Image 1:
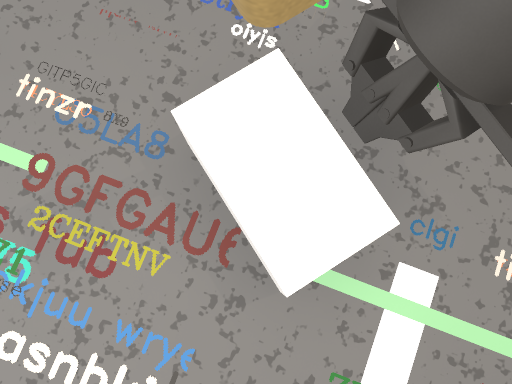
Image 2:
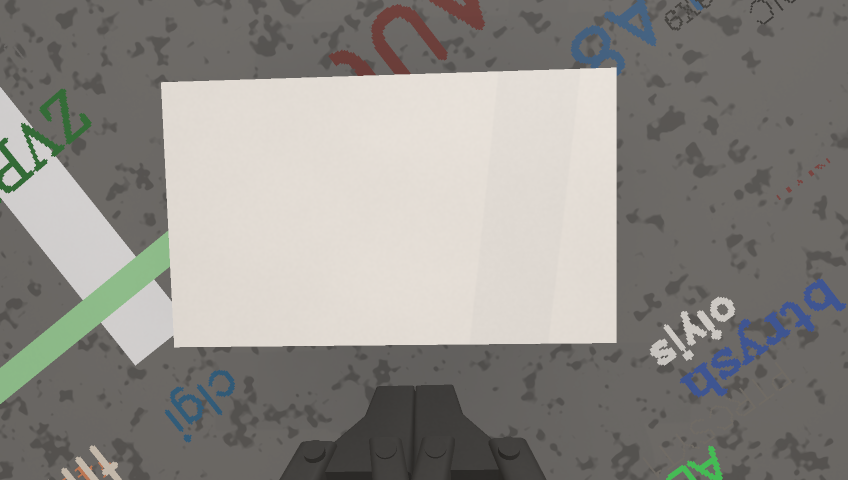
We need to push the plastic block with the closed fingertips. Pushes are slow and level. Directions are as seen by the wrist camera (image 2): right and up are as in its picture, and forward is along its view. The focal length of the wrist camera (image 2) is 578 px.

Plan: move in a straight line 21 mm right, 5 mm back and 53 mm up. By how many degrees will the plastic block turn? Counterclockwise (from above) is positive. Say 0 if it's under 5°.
28

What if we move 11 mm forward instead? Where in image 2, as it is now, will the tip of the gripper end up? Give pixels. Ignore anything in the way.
(417, 399)
